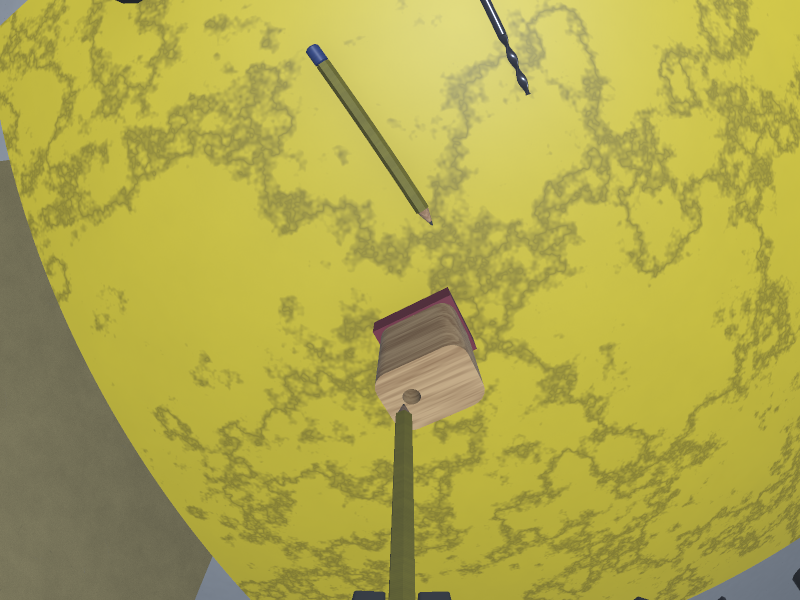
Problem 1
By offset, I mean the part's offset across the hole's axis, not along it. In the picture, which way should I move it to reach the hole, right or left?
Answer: right
